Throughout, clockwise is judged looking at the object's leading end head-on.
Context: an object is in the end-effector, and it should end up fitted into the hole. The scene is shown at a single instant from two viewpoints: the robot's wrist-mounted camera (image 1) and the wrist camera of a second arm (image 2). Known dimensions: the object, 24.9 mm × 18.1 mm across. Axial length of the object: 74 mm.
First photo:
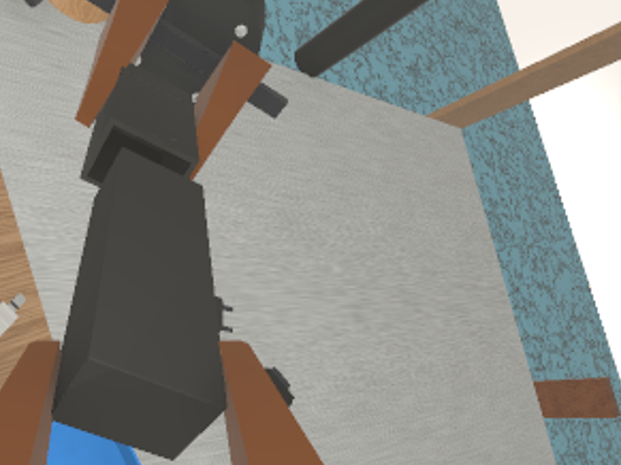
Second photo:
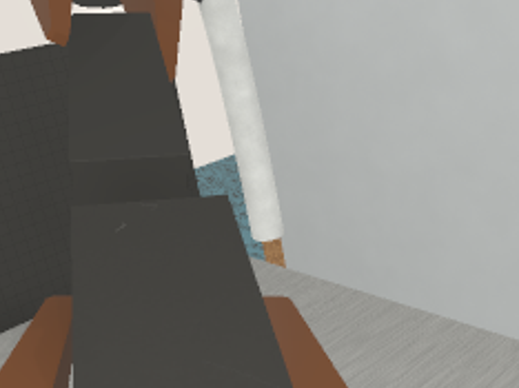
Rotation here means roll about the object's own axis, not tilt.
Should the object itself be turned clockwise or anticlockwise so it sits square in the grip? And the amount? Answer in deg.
clockwise, 27°
